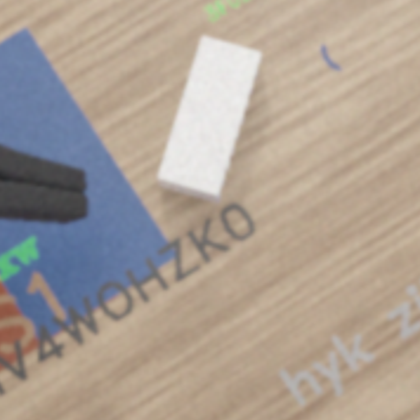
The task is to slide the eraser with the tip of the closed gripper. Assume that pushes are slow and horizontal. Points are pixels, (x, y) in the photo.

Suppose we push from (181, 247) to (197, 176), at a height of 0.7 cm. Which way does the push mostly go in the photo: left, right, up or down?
up

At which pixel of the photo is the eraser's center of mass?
(210, 119)

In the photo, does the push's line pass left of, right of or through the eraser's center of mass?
Through it

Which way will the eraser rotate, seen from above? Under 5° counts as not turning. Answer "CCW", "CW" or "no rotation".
no rotation
